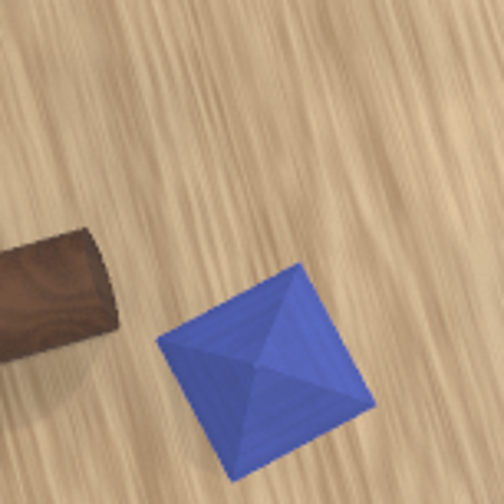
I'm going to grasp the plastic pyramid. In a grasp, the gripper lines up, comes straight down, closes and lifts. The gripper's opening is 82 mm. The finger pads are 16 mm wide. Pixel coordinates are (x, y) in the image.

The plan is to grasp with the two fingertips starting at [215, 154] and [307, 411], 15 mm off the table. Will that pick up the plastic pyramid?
No.
